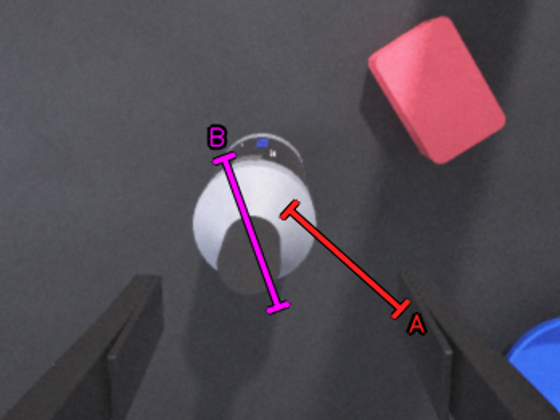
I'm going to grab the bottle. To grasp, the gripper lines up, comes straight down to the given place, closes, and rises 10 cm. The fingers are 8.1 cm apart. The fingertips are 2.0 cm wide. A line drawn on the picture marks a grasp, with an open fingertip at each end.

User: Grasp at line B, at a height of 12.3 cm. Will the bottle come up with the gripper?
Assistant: Yes
